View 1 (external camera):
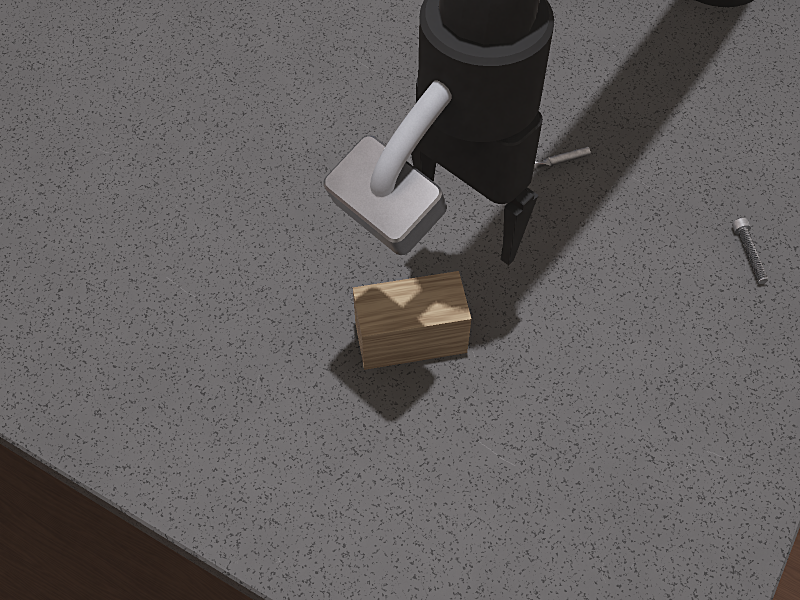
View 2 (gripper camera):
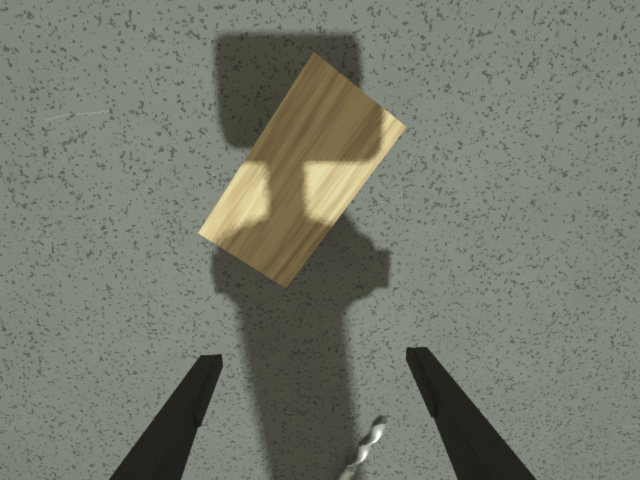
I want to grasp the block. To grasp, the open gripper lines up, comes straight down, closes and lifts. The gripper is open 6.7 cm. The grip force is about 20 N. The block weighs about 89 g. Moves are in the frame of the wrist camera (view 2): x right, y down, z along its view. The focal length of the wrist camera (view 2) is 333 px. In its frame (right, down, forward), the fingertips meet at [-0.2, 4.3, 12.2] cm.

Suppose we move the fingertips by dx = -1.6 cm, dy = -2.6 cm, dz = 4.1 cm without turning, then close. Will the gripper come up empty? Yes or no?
Yes
